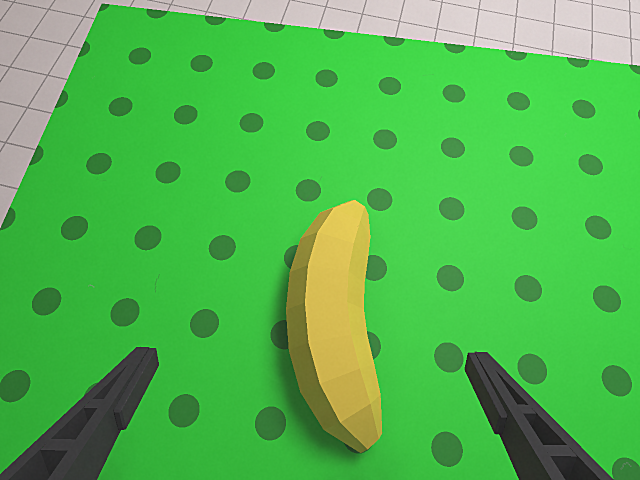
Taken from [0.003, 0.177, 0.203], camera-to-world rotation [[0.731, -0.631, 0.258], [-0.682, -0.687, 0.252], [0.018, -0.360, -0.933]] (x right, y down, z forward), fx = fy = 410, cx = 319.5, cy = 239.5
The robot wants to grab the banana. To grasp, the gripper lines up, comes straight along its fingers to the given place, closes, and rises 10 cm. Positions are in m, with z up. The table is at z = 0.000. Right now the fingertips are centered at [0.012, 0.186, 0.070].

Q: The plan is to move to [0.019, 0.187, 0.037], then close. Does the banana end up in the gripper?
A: No.
